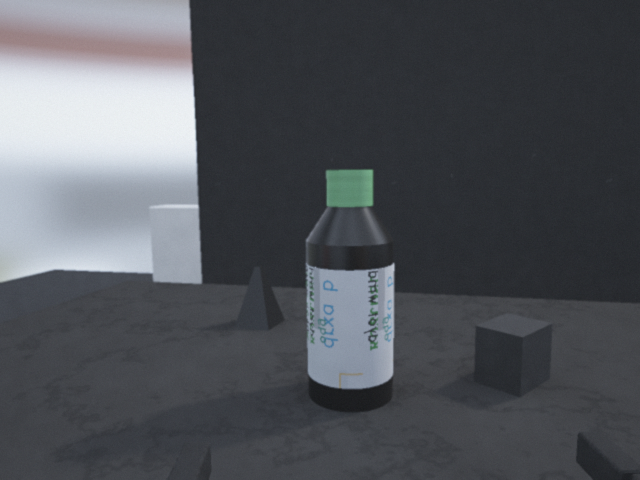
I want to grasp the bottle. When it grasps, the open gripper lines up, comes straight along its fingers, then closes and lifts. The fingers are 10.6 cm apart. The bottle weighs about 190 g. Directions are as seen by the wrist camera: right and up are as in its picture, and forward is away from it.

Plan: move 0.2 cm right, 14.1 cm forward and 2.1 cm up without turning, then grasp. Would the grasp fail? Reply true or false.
true

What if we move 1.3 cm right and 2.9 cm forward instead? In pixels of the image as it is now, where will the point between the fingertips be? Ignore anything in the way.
(419, 415)

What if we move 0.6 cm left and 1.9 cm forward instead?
(369, 425)
